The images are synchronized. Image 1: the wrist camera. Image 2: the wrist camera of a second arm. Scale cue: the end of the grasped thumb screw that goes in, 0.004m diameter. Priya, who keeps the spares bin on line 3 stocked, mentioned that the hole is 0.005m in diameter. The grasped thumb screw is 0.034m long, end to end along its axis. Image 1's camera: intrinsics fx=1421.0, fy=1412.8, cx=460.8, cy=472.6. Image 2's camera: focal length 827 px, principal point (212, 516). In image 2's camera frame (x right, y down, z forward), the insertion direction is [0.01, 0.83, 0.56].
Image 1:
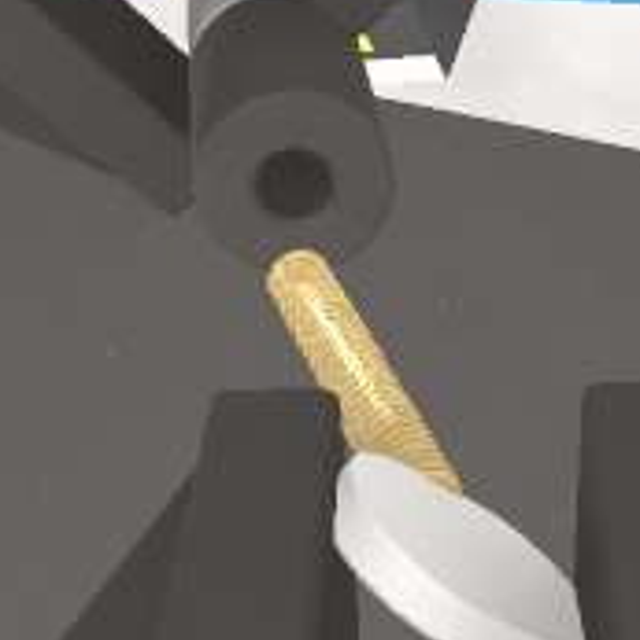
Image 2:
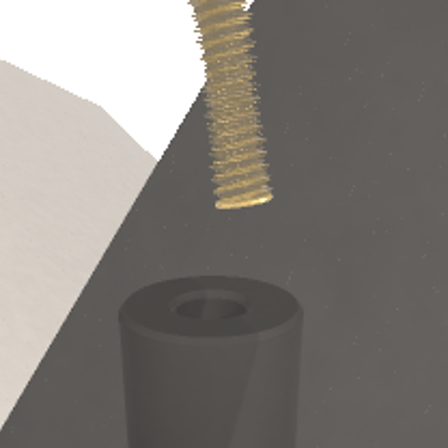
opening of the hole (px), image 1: (295, 188)
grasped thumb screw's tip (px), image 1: (298, 277)
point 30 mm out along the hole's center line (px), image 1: (340, 476)
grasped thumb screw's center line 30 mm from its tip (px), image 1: (475, 590)
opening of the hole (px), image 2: (210, 303)
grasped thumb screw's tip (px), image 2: (244, 203)
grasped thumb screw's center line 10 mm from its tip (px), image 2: (222, 33)
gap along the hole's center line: 6 mm
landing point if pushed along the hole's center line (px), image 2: (242, 295)
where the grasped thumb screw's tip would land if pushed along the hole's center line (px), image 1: (291, 228)

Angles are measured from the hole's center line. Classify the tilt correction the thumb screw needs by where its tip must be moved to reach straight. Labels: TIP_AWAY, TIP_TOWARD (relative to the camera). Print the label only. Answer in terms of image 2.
TIP_AWAY

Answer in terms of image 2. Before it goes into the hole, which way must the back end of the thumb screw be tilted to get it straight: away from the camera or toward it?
The back end must be tilted 8° toward the camera.

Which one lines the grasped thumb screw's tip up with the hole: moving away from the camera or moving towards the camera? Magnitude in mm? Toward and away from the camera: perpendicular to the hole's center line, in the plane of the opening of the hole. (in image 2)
towards, 2 mm

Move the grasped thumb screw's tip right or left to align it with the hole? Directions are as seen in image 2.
left

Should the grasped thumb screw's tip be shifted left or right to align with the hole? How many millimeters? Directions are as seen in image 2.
left, 2 mm

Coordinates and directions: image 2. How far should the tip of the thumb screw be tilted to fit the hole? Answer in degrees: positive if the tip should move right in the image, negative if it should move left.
-8°

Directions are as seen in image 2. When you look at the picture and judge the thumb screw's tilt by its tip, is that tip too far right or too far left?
The tip is too far right.

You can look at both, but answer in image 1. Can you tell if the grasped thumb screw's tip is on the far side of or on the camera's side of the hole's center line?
far side
